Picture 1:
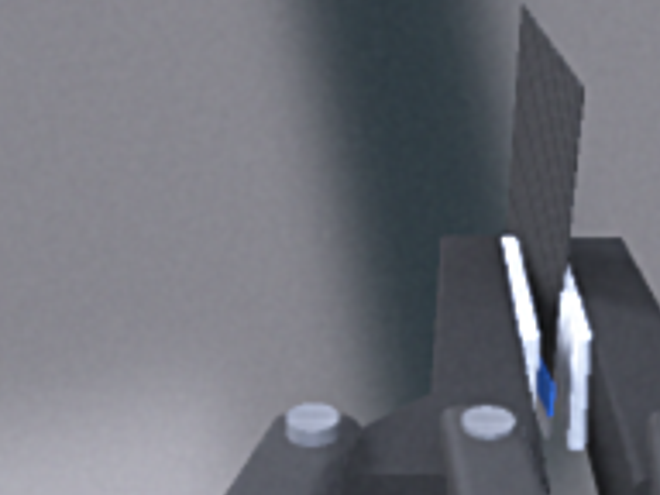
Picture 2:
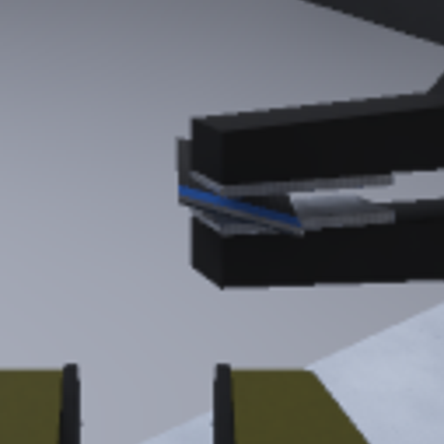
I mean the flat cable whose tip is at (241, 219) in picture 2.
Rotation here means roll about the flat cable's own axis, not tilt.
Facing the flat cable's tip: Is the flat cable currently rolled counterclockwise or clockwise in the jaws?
clockwise
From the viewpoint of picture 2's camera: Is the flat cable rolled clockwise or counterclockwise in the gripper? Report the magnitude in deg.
16° clockwise
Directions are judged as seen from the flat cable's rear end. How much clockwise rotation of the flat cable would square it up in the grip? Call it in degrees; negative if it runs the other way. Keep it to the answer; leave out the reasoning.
16
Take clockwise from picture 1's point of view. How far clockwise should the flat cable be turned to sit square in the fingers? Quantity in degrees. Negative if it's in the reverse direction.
16
